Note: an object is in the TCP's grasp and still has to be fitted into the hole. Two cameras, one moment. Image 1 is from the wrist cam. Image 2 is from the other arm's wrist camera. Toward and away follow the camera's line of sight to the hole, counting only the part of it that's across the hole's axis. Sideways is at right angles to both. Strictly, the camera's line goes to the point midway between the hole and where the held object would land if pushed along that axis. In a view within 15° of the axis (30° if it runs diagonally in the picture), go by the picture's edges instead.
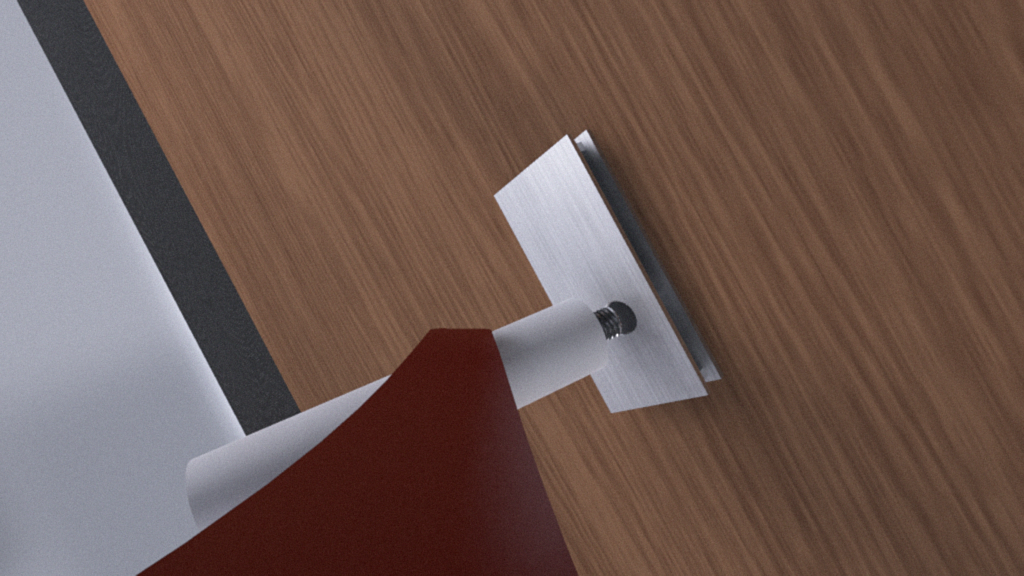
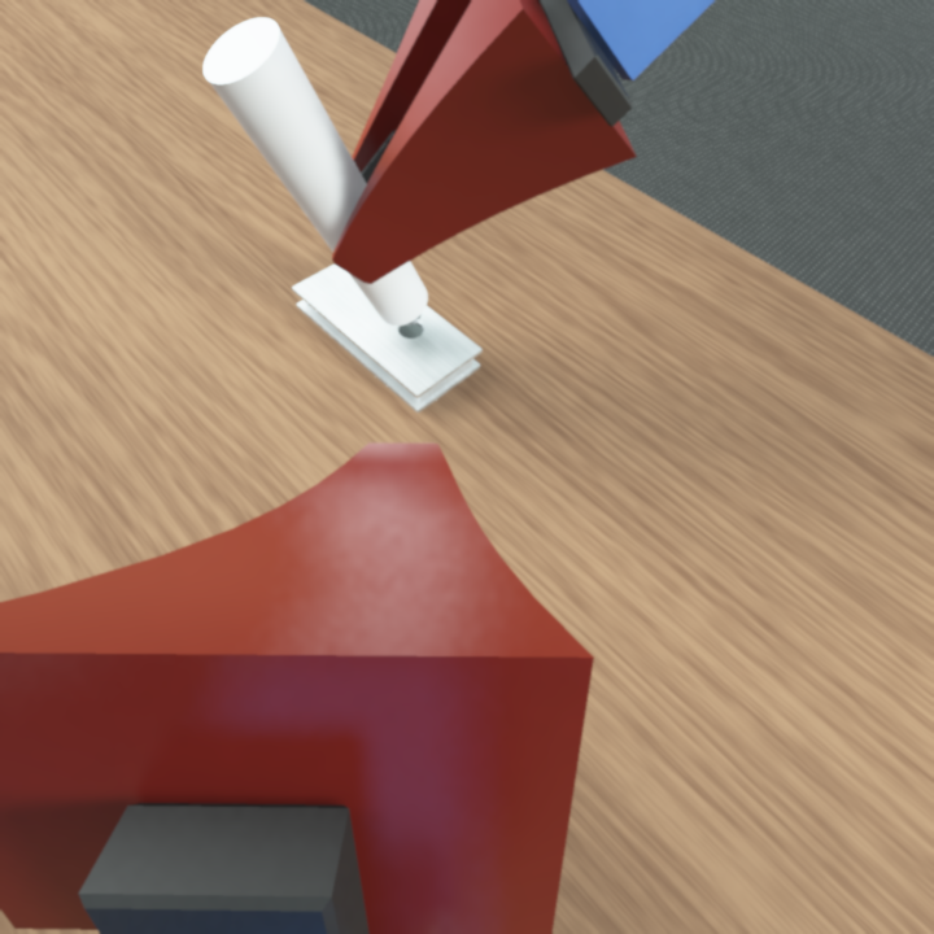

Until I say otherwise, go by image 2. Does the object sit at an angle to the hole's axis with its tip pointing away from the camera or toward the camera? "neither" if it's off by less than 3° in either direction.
Away

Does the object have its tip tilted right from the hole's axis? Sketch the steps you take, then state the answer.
Tip at (411,316)
50 mm back along its center line: (360,236)
If it were straight, that would be at (407,213)
The difference has a component of 48.4 px left
At about 2.76 px/mm, that's 48.4 / 2.76 = 17.5 mm
Its tail end leans asin(17.5 / 50) = 20° that way, so its tip points right
So: Yes

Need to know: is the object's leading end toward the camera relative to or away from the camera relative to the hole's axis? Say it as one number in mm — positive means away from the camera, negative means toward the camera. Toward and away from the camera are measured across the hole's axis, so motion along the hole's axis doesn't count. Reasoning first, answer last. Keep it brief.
Image 2: tip at (411,316), hole at (410,328)
Image 1: tip at (612,320), hole at (619,318)
Let g be the gap along the axis, d the offset away from image 2's camera, and s the offset to the right in image 2
s ≈ 0.5 mm
In image 2 it looks 5.4 mm out along the axis: 0.71 g + 0.7 d = 5.4
In image 1 it looks 2.2 mm out along the axis: 0.64 g - 0.61 d - 0.46 s = 2.2
Solving: g = 5.7 mm, d = 2.0 mm
So: 2.0
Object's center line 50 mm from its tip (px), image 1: (465,387)
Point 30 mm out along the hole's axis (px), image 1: (564,359)
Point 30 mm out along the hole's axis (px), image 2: (408,274)
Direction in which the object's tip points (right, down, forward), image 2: [0.29, 0.32, 0.90]
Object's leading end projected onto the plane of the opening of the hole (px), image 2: (411,325)
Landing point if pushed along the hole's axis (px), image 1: (621,313)
